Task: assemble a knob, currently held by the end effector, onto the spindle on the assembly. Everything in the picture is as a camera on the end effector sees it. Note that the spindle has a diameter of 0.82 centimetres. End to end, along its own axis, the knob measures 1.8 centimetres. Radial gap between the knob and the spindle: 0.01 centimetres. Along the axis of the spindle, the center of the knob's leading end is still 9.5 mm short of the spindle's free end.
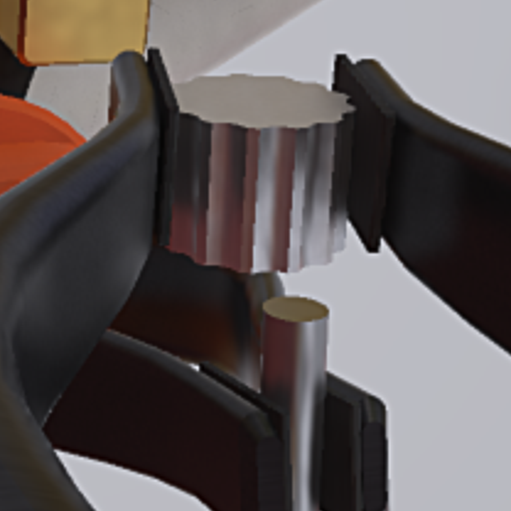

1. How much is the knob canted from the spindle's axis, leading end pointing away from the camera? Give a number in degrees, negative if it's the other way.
2
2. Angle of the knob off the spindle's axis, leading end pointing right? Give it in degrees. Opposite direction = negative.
-1
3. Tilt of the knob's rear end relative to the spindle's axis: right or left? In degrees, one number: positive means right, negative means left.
1
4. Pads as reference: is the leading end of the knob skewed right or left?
Right
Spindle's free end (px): (295, 308)
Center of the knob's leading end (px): (249, 235)
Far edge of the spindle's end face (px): (295, 296)
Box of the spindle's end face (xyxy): [262, 296, 328, 321]
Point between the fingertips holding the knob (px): (241, 112)
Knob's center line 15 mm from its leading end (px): (255, 122)
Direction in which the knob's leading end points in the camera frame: [0.00, 0.97, 0.26]
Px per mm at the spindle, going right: 8.1
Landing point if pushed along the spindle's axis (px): (247, 306)
